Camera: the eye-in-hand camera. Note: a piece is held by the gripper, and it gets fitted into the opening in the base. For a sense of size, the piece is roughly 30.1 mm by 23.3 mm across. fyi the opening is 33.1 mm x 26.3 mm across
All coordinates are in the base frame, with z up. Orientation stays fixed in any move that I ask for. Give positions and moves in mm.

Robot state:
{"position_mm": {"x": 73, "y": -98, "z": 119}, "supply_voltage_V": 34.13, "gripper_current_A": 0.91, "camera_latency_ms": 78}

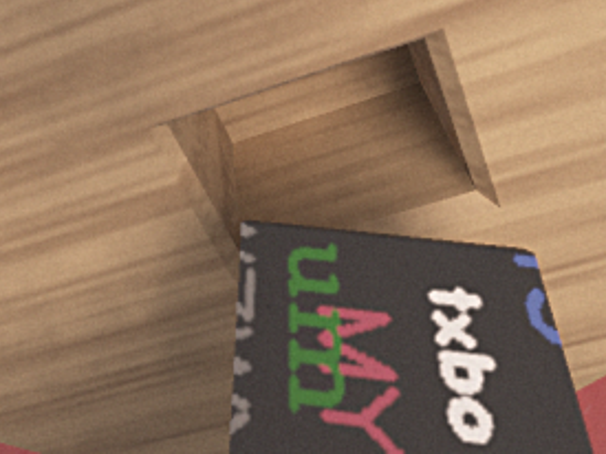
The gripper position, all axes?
{"x": 73, "y": -98, "z": 119}
